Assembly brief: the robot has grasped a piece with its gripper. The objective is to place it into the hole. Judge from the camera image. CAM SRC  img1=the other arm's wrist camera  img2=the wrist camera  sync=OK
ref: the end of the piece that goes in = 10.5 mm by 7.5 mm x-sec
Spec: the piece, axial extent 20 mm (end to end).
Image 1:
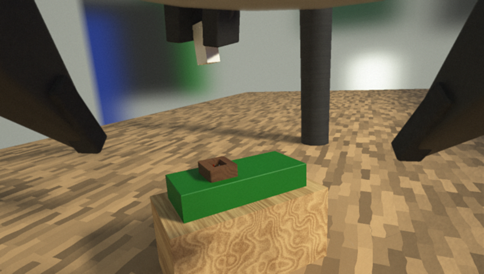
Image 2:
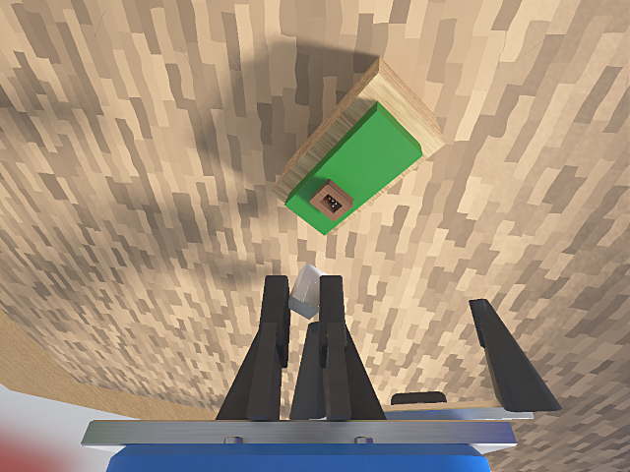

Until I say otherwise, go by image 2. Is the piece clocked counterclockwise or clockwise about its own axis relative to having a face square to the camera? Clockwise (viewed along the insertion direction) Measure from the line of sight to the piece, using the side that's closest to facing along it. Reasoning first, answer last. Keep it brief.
Across its tip, its midline runs from [303, 266] to [323, 278]
Square to the camera, that would run from [302, 268] to [324, 276]
So it's rolled about 17° clockwise
Answer: Clockwise
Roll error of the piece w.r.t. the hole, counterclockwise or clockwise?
Counterclockwise
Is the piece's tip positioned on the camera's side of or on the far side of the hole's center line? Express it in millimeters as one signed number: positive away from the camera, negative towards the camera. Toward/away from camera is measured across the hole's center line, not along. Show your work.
Image 2: tip at [313, 272], hole at [330, 203]
Image 1: tip at [208, 63], hole at [216, 162]
Let g be the gap along the axis, d the offset away from image 2's camera, and s the offset to the right in image 2
s ≈ -0.1 mm
In image 2 it looks 30.7 mm out along the axis: 0.56 g + 0.83 d = 30.7
In image 1 it looks 51.7 mm out along the axis: 0.95 g - 0.25 d - 0.2 s = 51.7
Solving: g = 54.5 mm, d = 0.2 mm
Answer: 0.2
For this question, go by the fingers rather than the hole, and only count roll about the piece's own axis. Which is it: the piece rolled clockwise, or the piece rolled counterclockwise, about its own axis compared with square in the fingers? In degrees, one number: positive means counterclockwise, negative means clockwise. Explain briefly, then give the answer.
Across its tip, its midline runs from [303, 266] to [323, 278]
Square in the fingers, that would run from [301, 270] to [325, 274]
So it's rolled about 30° clockwise
Answer: -30
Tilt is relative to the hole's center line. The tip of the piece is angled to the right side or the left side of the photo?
It is angled to the right side.
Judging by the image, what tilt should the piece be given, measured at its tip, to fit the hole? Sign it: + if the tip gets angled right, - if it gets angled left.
-4°
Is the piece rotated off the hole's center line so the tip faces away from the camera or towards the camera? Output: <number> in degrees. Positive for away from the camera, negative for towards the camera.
-2
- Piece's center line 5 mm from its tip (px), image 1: [207, 53]
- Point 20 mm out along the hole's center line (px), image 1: [214, 128]
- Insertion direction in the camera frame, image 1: [0.05, 0.97, 0.23]
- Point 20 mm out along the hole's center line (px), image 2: [325, 224]
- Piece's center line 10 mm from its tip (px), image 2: [307, 289]
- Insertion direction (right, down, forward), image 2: [0.18, -0.63, 0.76]
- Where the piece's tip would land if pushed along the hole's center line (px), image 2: [330, 204]
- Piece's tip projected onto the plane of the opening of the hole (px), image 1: [216, 163]
